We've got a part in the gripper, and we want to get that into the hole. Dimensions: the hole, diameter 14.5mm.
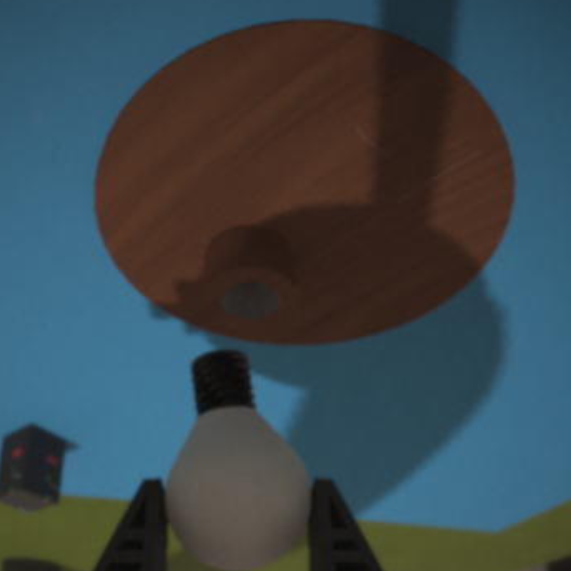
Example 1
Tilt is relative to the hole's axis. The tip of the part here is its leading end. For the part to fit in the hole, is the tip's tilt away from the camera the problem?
No

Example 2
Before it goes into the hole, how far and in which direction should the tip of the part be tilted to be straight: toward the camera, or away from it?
12° away from the camera

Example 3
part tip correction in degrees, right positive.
7

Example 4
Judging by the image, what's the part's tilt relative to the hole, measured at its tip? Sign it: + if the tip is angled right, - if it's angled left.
-7°
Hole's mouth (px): [250, 301]
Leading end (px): [219, 361]
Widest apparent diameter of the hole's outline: 57 px
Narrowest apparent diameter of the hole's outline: 38 px
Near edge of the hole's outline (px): [250, 281]
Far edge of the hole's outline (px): [250, 319]
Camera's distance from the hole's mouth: 13.1 cm
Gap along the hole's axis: 19.2 mm
